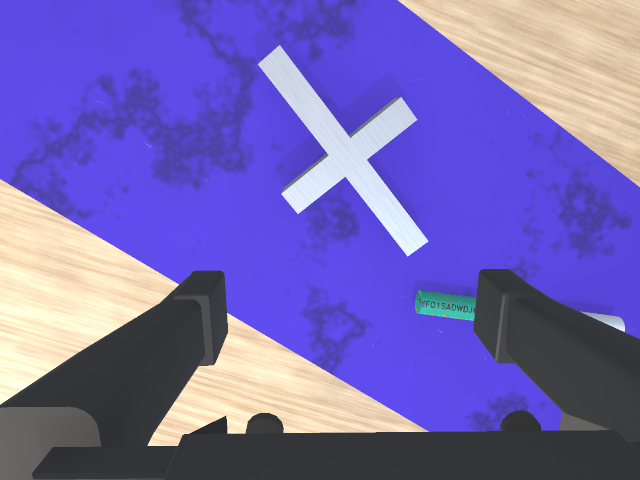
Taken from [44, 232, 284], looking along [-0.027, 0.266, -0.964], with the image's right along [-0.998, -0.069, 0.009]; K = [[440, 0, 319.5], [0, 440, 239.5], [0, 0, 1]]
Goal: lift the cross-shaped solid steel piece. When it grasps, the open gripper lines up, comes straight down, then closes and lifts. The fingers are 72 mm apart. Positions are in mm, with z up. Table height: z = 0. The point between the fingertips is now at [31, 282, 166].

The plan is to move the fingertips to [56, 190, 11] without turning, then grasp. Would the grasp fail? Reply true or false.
true
